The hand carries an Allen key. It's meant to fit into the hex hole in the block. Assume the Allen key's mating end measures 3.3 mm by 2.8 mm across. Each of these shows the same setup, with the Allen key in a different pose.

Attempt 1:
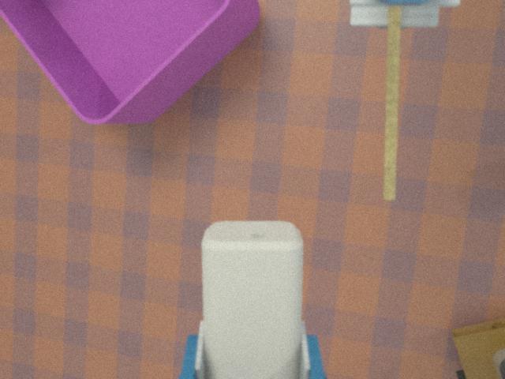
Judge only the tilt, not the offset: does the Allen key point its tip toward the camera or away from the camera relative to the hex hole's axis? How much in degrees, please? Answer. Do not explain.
Away, 4.6 degrees
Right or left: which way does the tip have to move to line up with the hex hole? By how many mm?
Left, 34.0 mm
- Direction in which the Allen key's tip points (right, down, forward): [0.05, 0.95, 0.29]

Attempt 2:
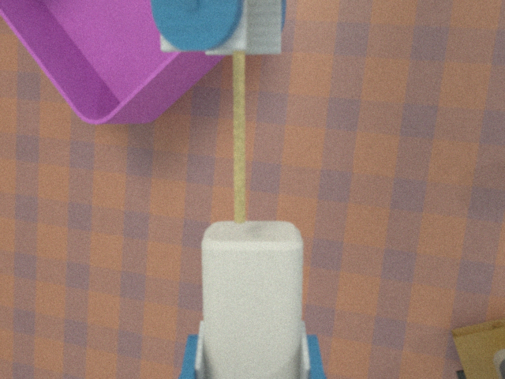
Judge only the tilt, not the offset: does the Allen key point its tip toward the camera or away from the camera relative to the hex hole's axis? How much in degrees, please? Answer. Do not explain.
0.0 degrees
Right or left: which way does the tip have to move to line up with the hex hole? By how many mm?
Right, 4.8 mm
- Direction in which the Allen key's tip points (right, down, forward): [0.00, 0.98, 0.22]

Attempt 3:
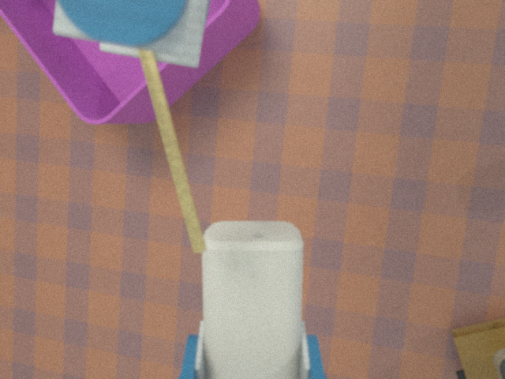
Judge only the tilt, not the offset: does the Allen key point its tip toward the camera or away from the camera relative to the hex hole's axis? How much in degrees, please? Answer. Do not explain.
Away, 3.7 degrees
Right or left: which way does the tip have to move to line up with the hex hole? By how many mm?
Right, 14.2 mm
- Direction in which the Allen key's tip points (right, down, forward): [0.22, 0.93, 0.29]

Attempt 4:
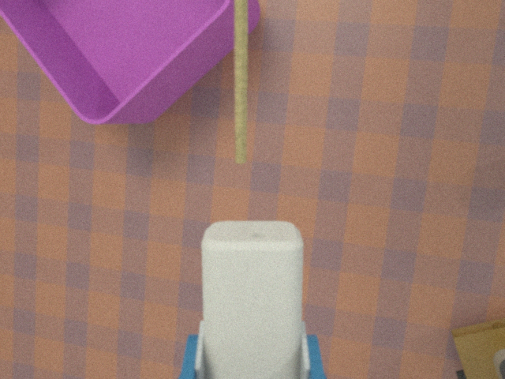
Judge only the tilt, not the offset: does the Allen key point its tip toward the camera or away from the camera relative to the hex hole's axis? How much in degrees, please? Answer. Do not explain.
Away, 18.8 degrees
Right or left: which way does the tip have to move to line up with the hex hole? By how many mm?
Right, 4.6 mm
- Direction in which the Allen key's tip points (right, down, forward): [-0.01, 0.85, 0.52]

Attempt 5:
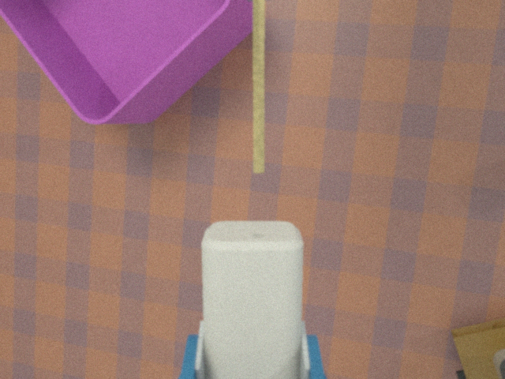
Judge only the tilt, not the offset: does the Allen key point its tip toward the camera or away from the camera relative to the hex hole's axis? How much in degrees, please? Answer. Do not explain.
Toward, 0.1 degrees
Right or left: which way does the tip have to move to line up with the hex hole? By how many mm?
Left, 0.1 mm
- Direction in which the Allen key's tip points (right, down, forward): [0.00, 0.98, 0.22]

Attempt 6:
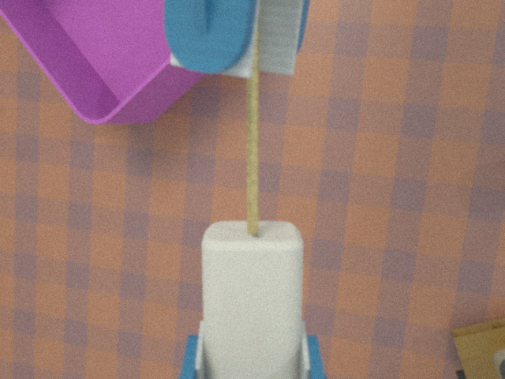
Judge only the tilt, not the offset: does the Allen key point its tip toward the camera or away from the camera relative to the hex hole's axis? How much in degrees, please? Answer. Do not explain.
Away, 2.2 degrees
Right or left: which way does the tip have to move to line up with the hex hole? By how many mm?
Right, 1.4 mm
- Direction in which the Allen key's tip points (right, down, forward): [0.00, 0.97, 0.26]

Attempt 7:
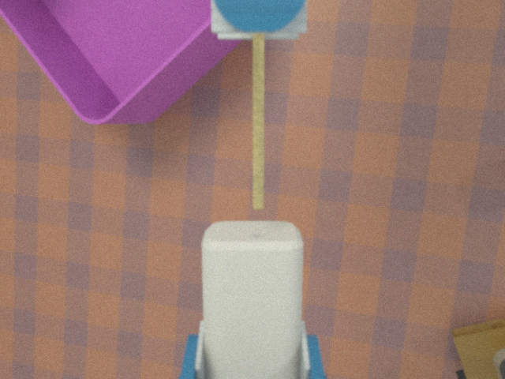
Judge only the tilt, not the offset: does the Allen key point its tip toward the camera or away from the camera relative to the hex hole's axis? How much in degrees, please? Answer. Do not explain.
0.0 degrees
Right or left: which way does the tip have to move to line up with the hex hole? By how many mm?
0.0 mm
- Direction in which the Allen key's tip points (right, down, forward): [0.00, 0.98, 0.22]

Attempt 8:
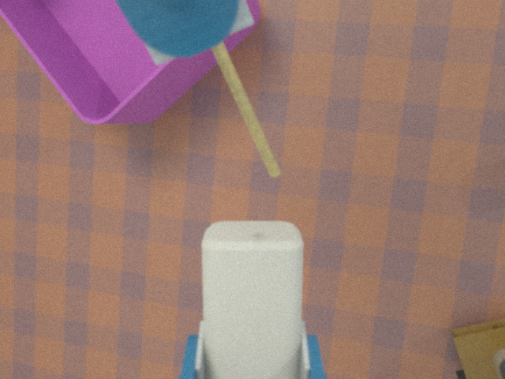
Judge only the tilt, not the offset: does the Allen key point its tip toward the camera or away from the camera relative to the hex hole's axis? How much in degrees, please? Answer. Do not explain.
Away, 22.9 degrees
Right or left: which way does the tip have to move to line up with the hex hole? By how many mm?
Left, 4.6 mm
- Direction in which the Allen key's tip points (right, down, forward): [0.38, 0.76, 0.53]
